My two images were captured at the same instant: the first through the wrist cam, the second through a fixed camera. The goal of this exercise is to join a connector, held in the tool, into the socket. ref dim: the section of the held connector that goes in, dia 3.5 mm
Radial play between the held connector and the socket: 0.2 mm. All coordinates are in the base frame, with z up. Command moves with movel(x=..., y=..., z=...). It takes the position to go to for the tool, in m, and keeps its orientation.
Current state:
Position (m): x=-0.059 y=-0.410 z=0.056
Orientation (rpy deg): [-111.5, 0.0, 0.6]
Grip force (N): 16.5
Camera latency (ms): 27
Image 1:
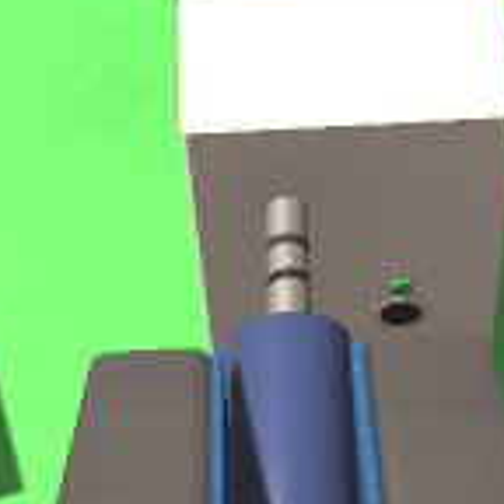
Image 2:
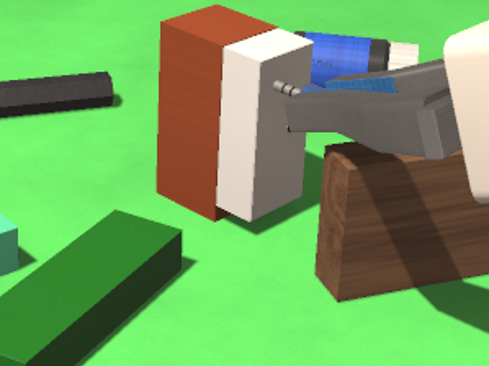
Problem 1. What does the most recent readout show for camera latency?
27 ms
